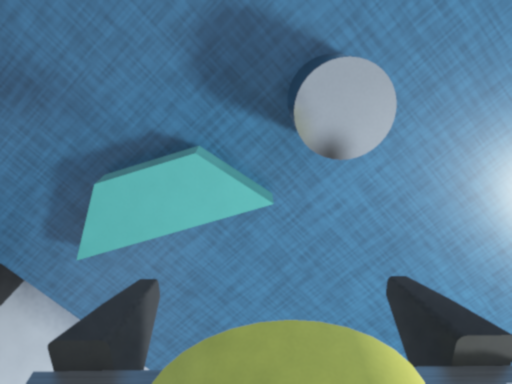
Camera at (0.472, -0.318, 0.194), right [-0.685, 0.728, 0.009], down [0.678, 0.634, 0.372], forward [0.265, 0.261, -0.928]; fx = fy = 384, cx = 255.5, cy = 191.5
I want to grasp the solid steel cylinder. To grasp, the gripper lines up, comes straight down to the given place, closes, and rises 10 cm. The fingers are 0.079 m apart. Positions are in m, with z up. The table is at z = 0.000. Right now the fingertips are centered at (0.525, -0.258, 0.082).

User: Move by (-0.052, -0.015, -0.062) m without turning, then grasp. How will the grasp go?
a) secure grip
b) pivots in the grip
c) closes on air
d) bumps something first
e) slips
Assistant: a

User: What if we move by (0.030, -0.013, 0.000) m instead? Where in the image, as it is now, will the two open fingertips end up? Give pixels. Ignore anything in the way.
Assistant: (79, 319) and (298, 317)

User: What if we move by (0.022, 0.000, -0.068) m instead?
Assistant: (162, 235) and (312, 233)
